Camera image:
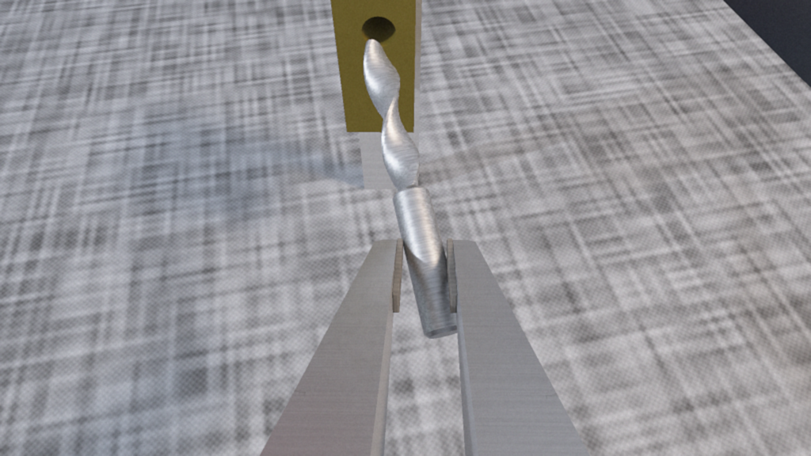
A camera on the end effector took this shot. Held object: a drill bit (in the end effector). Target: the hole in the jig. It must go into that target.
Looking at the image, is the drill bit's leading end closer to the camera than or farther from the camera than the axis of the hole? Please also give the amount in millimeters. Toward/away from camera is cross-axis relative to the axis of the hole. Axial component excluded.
0.1 mm closer
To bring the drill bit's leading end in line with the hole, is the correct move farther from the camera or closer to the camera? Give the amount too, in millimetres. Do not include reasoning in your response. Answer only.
0.1 mm farther
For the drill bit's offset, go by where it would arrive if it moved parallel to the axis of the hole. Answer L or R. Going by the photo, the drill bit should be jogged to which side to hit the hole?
R
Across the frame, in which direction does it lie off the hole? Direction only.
left
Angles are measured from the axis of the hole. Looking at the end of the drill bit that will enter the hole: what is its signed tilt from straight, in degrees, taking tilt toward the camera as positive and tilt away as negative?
15.2°
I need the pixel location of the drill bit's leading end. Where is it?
[374, 49]
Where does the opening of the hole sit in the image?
[378, 32]
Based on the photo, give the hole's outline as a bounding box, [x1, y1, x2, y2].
[361, 16, 395, 46]
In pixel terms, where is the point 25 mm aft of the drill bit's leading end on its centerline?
[392, 123]
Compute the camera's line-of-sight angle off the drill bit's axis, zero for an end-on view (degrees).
52.4
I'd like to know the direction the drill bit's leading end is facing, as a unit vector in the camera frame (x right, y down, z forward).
[-0.22, -0.92, 0.33]
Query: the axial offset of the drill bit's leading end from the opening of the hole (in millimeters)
8.9
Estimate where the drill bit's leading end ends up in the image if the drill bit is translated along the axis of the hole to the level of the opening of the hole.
[376, 31]
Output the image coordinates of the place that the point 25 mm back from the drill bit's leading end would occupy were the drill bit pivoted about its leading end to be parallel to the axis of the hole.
[369, 107]
